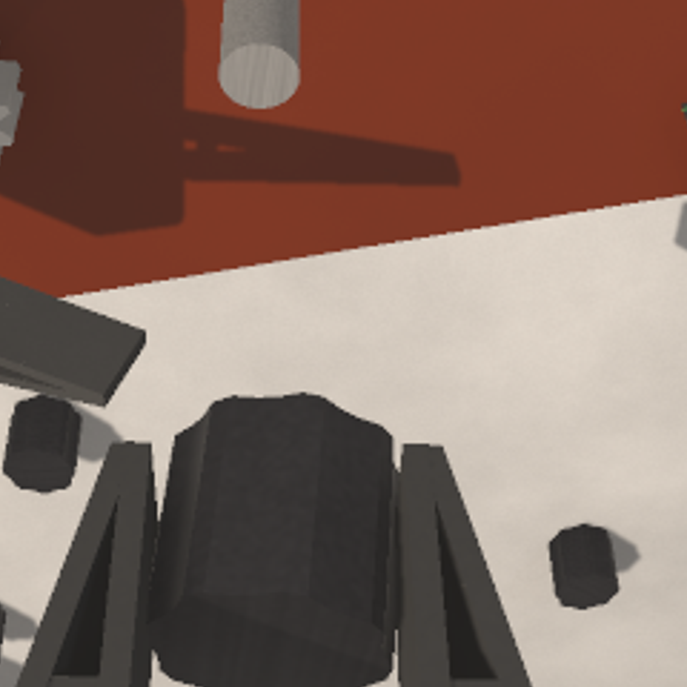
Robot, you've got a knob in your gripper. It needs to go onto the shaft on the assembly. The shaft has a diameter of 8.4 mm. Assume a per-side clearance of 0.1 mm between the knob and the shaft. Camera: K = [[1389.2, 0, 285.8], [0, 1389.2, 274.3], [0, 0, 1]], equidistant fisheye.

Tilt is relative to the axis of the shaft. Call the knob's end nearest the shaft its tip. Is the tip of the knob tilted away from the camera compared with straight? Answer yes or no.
no

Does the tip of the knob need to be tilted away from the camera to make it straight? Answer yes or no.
yes

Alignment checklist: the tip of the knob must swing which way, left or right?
left

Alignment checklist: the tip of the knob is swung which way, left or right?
right

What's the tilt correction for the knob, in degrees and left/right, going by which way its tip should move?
5° left

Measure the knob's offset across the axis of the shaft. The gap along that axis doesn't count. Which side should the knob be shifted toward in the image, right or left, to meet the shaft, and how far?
Left, 3 mm

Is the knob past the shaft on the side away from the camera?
Yes

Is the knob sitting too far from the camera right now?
Yes

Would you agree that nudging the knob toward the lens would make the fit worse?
No
